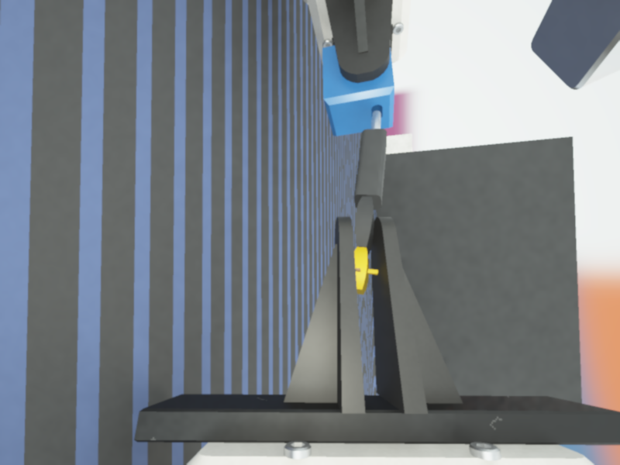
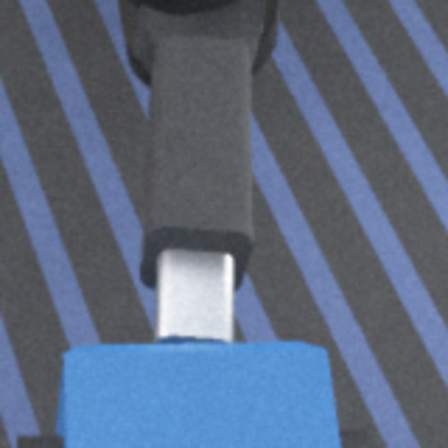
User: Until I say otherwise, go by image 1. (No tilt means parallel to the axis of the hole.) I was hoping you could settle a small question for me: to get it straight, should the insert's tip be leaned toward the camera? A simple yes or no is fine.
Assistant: Yes
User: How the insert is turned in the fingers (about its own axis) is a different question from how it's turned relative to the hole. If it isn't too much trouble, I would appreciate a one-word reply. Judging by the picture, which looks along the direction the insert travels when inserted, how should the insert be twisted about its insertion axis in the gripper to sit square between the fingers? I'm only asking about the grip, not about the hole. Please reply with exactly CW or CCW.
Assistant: CW
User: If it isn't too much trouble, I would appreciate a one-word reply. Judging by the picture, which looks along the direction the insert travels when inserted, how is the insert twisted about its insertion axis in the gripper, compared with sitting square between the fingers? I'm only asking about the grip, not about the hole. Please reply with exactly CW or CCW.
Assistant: CCW
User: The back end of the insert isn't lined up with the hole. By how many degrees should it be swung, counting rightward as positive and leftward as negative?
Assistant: +8°
